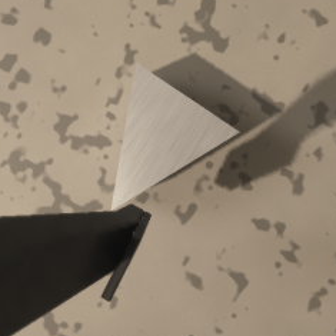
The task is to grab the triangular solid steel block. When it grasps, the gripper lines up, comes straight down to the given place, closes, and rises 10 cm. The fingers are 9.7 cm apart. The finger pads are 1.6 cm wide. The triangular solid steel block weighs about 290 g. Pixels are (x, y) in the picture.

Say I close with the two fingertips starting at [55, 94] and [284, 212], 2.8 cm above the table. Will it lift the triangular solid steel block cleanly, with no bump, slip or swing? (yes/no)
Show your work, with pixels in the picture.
Way in: clear.
The fingers overlap it by 0.5 cm from their tips.
Width at the pads: 3.2 cm
Once gripped, the pads press on it about 25° from head-on.
Weight: about 290 g
Center of mass: [164, 135], 0.5 cm horizontally from the middle of where it's gripped
The pads can hold that.
Answer: yes
